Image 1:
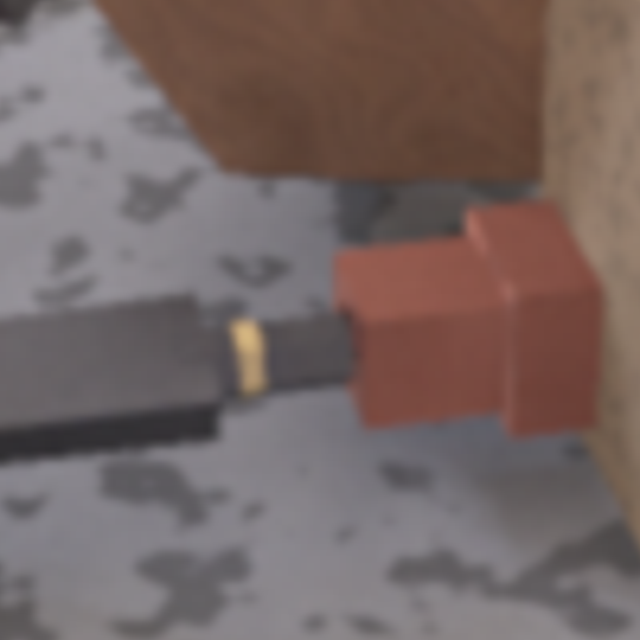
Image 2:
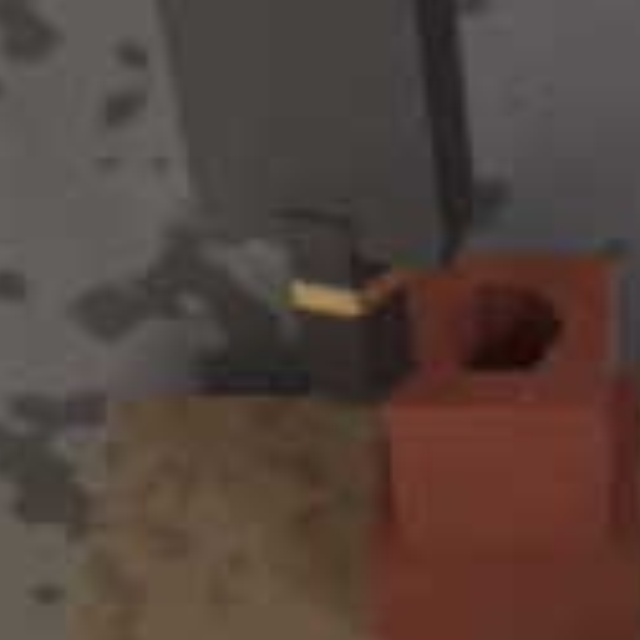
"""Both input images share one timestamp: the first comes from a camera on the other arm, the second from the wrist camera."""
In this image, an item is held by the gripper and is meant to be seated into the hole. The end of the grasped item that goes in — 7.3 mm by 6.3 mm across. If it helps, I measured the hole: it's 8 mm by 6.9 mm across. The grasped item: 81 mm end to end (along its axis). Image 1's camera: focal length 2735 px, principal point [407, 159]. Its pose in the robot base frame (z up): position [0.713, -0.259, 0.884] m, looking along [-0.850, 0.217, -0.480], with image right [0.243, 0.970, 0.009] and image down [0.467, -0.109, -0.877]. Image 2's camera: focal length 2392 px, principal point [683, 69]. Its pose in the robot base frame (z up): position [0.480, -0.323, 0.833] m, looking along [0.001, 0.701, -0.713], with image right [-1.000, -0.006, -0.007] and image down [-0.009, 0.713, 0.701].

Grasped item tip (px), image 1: [347, 348]
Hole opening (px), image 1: [348, 340]
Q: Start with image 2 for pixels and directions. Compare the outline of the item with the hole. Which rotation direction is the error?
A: Clockwise
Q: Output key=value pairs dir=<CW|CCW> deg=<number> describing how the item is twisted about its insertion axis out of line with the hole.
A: dir=CW deg=13
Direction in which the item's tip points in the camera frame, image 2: [-0.01, 0.71, 0.70]
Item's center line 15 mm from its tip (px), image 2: [335, 195]
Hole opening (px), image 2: [501, 327]
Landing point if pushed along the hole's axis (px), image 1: [367, 345]
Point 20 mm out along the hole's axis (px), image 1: [147, 366]
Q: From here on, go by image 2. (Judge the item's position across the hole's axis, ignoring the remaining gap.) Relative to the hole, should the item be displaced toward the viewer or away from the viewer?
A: Away from the viewer
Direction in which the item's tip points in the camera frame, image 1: [0.97, -0.10, 0.22]
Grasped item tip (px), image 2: [358, 363]
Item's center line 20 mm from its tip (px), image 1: [138, 374]
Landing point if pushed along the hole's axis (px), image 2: [361, 384]
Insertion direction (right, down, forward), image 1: [0.97, -0.11, 0.22]
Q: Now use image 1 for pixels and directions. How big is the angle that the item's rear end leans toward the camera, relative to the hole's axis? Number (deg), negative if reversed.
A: 0
